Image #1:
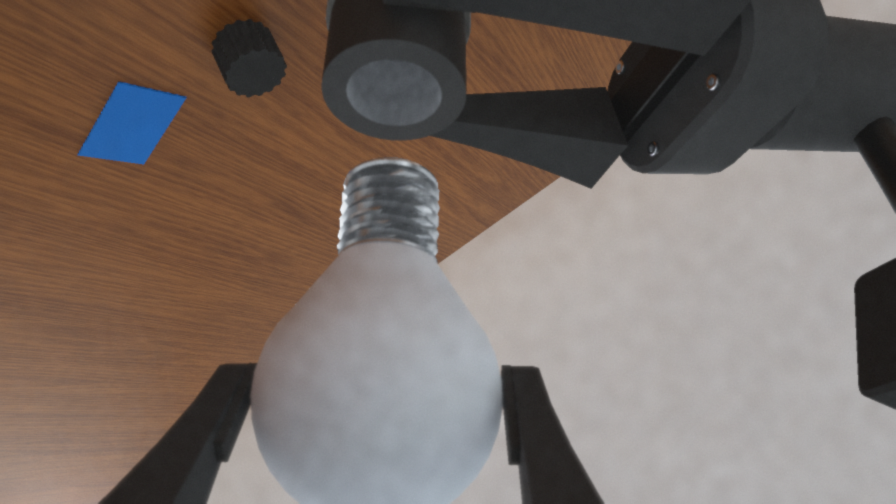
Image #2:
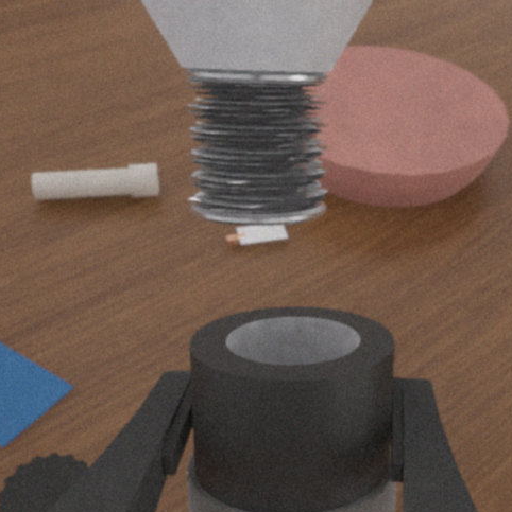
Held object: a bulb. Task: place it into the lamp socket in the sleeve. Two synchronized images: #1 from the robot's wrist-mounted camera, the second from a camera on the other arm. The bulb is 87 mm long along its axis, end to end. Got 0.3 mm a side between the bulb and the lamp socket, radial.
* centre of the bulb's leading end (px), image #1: [391, 184]
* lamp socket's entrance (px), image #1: [394, 94]
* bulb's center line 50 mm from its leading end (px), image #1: [381, 358]
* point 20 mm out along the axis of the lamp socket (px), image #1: [390, 151]
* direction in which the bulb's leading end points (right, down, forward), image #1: [0.01, -0.87, 0.50]
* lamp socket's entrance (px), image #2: [293, 338]
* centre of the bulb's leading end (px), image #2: [259, 212]
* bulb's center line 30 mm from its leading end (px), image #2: [257, 46]
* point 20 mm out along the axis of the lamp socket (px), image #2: [293, 241]
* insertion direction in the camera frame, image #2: [-0.03, 0.96, 0.27]
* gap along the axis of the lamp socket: 26.0 mm
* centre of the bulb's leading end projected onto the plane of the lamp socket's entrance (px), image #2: [261, 341]
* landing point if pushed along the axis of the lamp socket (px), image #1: [396, 110]
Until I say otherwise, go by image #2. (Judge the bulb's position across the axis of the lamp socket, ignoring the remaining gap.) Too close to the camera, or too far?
Too close.
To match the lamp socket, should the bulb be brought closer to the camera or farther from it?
Farther
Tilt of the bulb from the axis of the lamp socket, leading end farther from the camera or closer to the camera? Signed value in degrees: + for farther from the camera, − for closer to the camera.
0.0
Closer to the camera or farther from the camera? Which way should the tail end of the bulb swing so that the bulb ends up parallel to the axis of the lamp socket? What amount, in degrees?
0.0°
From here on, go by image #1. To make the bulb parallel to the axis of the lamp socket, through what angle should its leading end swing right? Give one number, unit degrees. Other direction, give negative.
0.0
